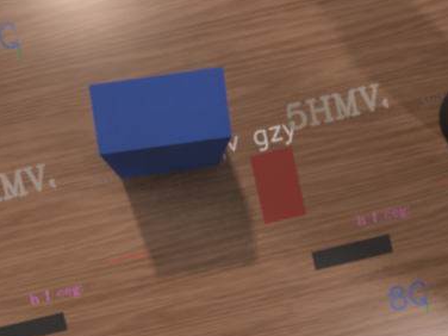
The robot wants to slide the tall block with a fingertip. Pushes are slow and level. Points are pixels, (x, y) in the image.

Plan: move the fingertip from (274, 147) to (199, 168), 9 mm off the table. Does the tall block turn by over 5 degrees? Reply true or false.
true
